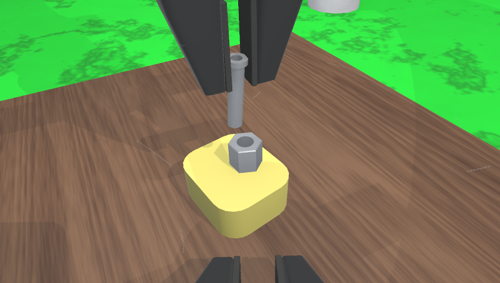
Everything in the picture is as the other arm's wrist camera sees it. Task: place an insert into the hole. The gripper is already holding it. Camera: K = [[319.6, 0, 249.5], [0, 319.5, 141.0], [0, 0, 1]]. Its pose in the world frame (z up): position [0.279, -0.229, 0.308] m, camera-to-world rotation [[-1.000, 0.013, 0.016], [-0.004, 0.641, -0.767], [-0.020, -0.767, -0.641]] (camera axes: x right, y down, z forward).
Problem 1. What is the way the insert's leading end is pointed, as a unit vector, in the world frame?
[0.07, -0.02, -1.00]

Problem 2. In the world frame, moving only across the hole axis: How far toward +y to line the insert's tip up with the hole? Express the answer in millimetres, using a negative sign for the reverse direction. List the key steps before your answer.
Move to the right ≈ 4.1 mm, along [-1.00, -0.06, 0.00]
Move away from the viewer ≈ 1.1 mm, along [0.06, -1.00, 0.00]
y: 4.1 × -0.06 + 1.1 × -1.0 = -1.3 mm
So: -1.3

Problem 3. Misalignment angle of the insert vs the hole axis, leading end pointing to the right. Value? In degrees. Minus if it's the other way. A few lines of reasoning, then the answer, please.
Leading end at (234, 123)
20 mm back along its center line: (235, 81)
If it were straight, that would be at (232, 80)
The difference has a component of 3.8 px to the right
At about 2.66 px/mm, that's 3.8 / 2.66 = 1.4 mm
Its top leans asin(1.4 / 20) = 4° that way, so its leading end points to the left
So: -4

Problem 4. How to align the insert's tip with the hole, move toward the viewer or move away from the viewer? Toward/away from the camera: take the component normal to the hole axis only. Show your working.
Leading end at (234, 123), hole at (245, 141)
Gap along the axis ≈ 11.0 mm
Pushed straight in, it lands at (236, 143)
Its miss has a component of 1.6 px toward the viewer
Scale that way ≈ 1.46 px/mm
Offset = 1.6 / 1.46 = 1.1 mm
So: away

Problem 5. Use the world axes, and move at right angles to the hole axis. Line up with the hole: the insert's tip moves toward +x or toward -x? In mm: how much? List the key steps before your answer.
Move to the right ≈ 4.1 mm, along [-1.00, -0.06, 0.00]
Move away from the viewer ≈ 1.1 mm, along [0.06, -1.00, 0.00]
x: 4.1 × -1.0 + 1.1 × 0.06 = -4.0 mm
So: -x, 4.0 mm

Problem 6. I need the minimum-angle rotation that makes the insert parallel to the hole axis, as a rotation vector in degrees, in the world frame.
[1, 4, 0]

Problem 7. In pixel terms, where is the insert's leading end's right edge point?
(242, 123)

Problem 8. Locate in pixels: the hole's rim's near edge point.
(245, 147)

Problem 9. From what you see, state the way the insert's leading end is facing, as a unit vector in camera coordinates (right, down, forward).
[-0.05, 0.75, 0.66]

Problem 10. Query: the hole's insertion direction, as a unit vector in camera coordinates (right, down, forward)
[0.02, 0.77, 0.64]
